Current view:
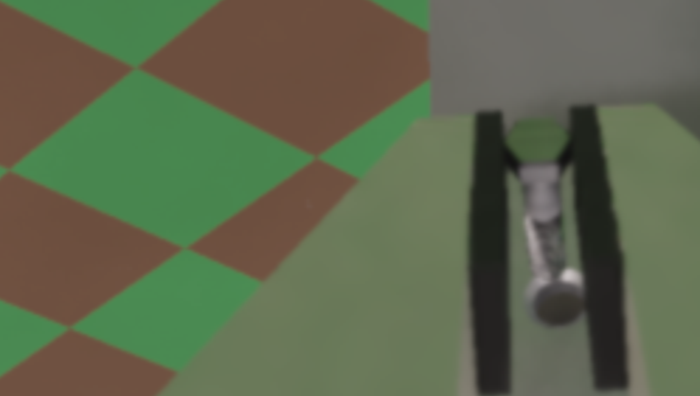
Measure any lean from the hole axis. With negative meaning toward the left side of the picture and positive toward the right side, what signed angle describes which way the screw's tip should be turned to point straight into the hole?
+6°
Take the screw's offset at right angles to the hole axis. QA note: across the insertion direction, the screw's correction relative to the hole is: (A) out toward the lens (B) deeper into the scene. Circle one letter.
B
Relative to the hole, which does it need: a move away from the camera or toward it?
away
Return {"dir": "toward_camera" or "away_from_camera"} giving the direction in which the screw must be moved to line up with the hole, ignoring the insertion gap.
{"dir": "away_from_camera"}
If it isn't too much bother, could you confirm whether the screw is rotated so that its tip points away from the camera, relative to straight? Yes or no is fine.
No
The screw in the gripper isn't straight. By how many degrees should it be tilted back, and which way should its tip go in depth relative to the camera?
3°, tip away from the camera
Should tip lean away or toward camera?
away
